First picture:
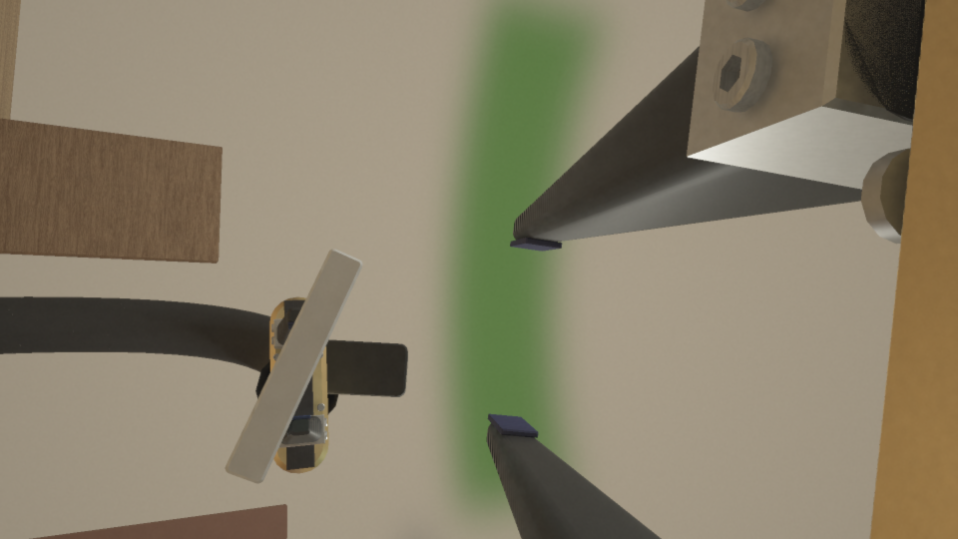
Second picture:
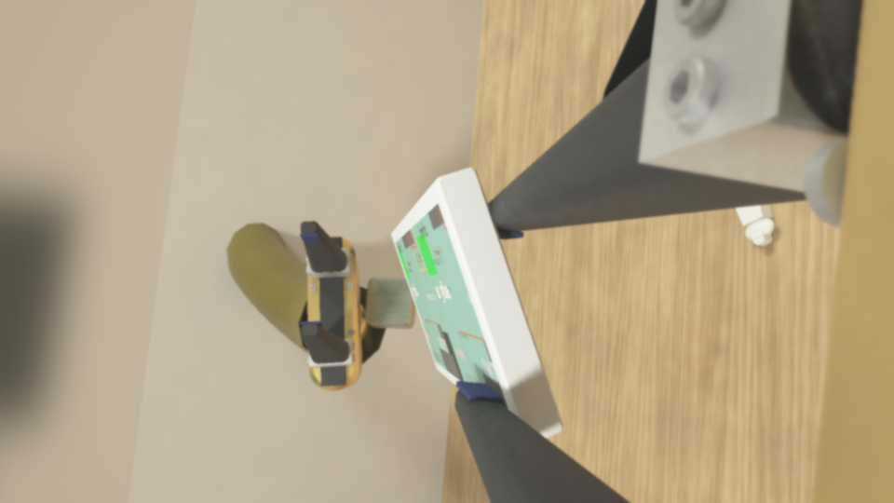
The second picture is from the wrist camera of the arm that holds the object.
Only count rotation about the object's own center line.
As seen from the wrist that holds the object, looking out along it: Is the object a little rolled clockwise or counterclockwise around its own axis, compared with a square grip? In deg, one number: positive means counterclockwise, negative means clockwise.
26.1

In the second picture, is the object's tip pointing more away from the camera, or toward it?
away

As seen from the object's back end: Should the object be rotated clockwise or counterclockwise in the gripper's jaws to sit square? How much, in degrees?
26.1° clockwise

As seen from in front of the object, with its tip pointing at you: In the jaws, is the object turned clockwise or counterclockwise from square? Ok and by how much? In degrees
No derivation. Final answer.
26.1° clockwise

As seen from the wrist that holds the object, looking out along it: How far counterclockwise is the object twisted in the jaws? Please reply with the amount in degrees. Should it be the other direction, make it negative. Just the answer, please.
26.1
